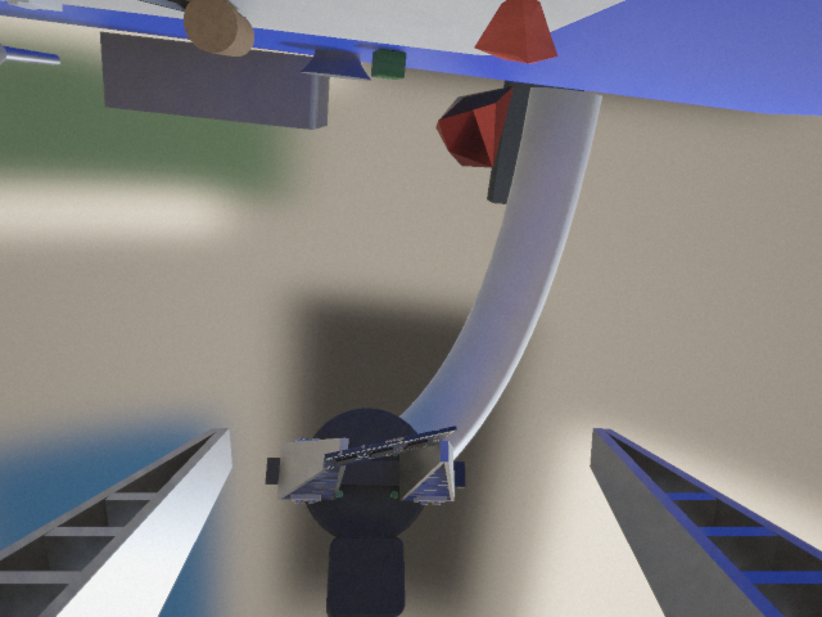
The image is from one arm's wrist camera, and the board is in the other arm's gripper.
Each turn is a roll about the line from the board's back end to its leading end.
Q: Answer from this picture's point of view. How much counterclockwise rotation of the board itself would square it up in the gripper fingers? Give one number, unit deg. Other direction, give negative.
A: -13
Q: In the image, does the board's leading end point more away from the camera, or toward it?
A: Toward
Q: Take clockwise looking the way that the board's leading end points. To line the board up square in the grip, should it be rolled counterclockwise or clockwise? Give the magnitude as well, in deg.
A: 13° counterclockwise
